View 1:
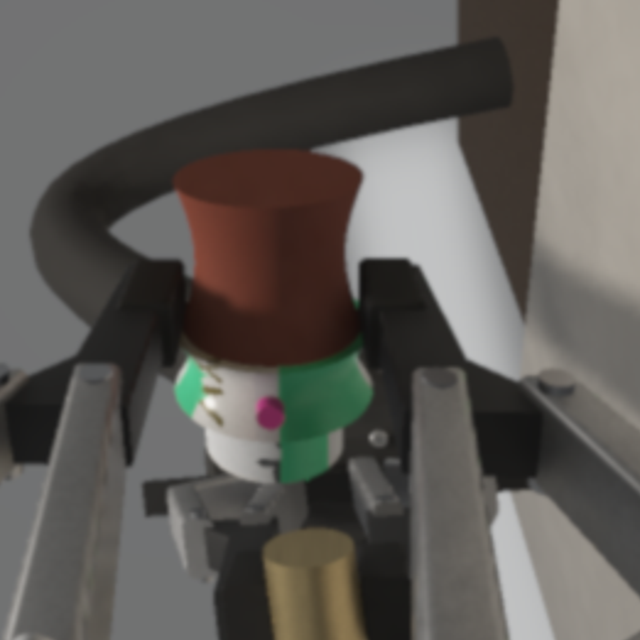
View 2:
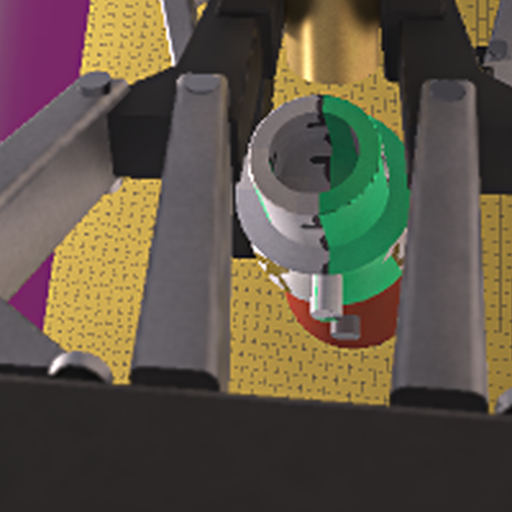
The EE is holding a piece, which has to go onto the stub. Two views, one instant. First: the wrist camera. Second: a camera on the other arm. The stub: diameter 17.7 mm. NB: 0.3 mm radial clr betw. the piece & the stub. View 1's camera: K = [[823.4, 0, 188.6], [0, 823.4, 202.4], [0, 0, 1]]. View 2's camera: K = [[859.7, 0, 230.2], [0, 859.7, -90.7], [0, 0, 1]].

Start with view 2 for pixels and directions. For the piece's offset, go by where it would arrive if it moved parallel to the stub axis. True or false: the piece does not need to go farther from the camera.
False

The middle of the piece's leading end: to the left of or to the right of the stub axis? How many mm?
4 mm left

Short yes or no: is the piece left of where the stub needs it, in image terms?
Yes

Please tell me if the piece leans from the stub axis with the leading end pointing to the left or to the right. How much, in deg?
8.4° left

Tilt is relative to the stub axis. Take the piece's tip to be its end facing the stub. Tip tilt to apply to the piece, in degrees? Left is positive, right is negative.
-8.4°

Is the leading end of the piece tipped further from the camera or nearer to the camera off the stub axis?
nearer

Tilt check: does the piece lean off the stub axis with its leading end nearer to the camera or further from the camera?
nearer
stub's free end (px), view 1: [308, 547]
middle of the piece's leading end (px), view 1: [274, 440]
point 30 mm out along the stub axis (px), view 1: [287, 395]
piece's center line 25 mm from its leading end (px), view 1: [271, 329]
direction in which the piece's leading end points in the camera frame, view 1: [0.06, 0.94, 0.33]
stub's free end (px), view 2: [333, 56]
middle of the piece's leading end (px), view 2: [313, 151]
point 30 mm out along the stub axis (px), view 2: [335, 180]
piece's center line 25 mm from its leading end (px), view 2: [333, 212]
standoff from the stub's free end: 21 mm
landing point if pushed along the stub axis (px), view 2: [310, 64]
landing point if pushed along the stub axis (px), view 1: [287, 542]
